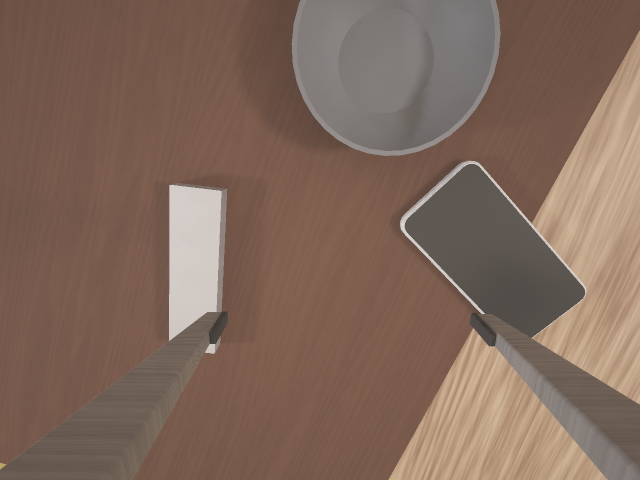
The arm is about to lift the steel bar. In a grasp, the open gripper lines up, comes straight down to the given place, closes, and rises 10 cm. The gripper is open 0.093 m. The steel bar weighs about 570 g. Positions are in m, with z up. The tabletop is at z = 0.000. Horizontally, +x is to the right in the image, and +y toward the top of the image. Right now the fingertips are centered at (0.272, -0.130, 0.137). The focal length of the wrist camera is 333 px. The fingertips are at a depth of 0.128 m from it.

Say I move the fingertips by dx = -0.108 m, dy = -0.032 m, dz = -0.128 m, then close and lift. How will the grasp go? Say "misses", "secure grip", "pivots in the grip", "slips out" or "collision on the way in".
secure grip

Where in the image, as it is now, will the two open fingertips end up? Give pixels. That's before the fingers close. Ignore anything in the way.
(138, 274) and (256, 275)

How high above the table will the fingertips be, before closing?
0.008 m

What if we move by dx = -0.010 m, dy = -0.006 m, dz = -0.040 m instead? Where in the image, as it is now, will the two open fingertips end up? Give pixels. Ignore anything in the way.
(230, 289) and (414, 290)

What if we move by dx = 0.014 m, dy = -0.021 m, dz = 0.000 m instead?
(267, 363) and (500, 365)

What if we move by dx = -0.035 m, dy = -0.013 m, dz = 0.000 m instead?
(142, 345) and (377, 347)

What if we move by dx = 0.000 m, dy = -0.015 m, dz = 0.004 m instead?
(227, 356) and (470, 358)

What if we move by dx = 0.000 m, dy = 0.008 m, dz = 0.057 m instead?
(151, 409) and (589, 414)

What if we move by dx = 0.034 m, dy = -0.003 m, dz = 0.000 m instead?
(316, 324) and (558, 326)

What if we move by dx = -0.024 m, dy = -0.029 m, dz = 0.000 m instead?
(174, 381) and (402, 383)

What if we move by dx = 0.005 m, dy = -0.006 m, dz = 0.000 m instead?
(241, 329) and (480, 331)
